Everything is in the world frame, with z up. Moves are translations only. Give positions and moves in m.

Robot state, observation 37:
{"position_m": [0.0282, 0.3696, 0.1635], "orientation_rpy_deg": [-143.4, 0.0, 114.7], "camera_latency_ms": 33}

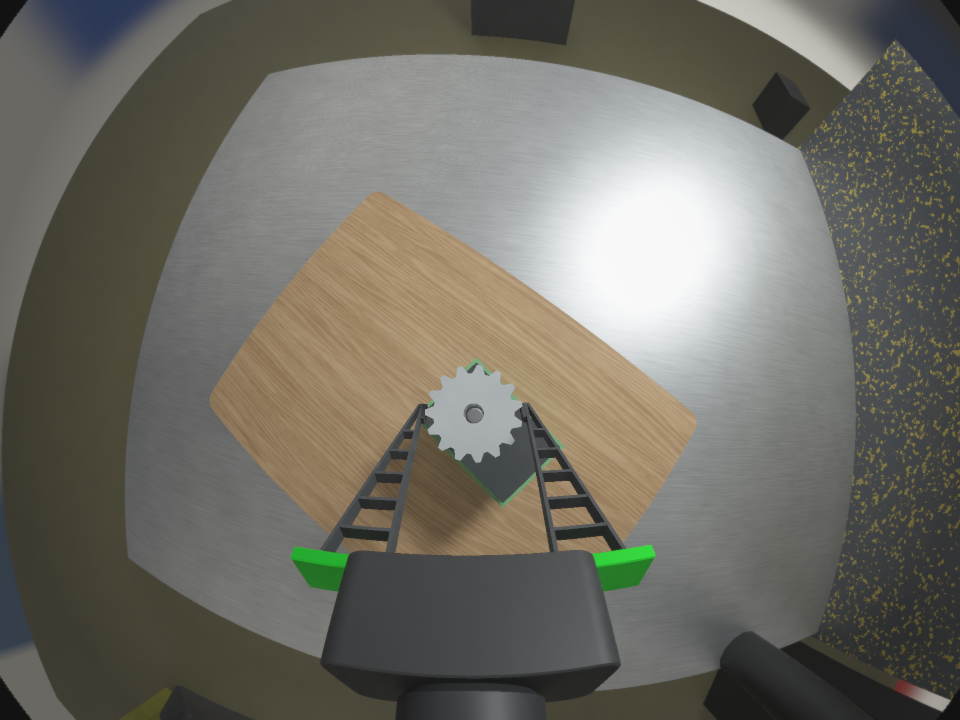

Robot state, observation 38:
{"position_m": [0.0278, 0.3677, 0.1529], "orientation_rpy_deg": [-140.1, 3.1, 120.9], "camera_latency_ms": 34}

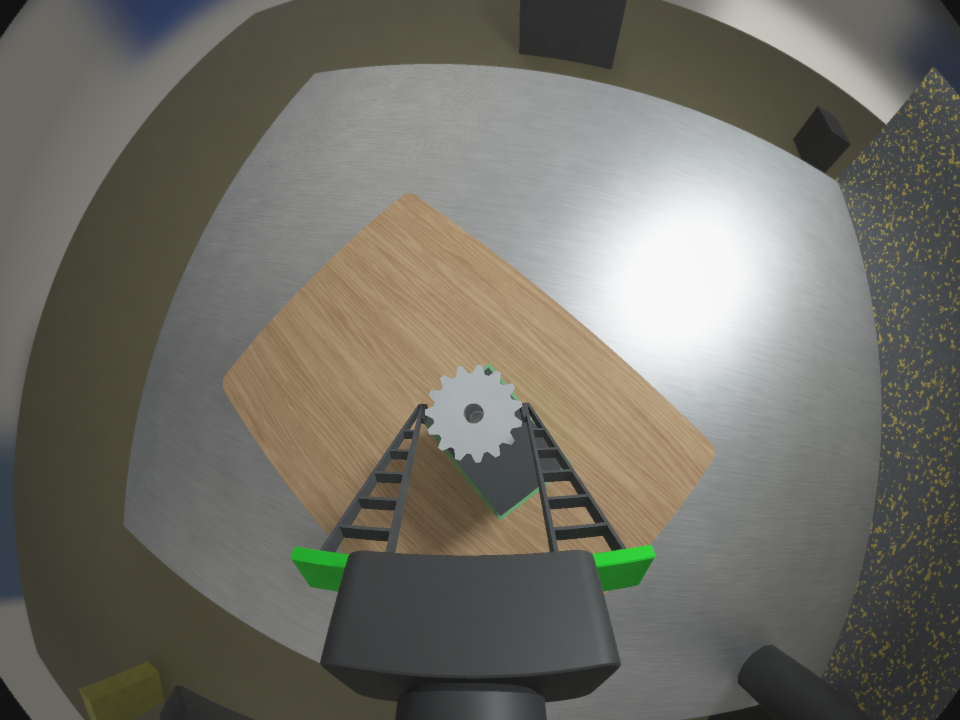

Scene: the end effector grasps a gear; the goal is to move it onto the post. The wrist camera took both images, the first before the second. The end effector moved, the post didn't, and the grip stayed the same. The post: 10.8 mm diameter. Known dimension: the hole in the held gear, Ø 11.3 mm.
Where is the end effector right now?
[0.0278, 0.3677, 0.1529]
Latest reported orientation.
[-140.1, 3.1, 120.9]
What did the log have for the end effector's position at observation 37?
[0.0282, 0.3696, 0.1635]
